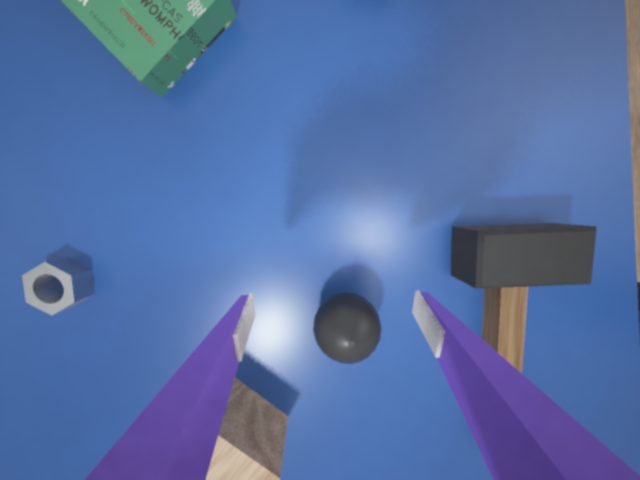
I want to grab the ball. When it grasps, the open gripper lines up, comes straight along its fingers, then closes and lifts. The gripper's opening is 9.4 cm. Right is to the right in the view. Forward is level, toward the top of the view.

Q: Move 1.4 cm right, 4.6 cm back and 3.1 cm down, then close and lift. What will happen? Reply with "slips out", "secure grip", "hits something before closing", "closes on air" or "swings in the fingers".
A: slips out

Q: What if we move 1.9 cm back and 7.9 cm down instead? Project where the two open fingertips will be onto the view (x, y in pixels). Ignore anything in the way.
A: (275, 292) and (380, 290)

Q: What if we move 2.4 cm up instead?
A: (243, 322) and (430, 318)

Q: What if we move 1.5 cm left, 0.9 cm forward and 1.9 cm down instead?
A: (237, 280) and (380, 277)

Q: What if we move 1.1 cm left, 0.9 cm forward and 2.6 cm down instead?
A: (246, 277) and (383, 275)

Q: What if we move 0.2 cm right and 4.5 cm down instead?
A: (271, 282) and (395, 280)

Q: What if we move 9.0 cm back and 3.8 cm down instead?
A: (269, 397) and (390, 395)

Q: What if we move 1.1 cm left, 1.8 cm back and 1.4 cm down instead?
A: (244, 322) and (388, 319)
